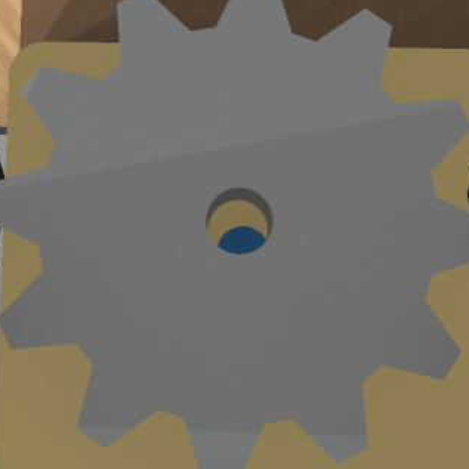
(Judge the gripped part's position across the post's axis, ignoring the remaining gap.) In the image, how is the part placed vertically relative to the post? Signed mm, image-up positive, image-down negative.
+2 mm
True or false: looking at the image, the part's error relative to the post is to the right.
False
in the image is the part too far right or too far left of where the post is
too far left
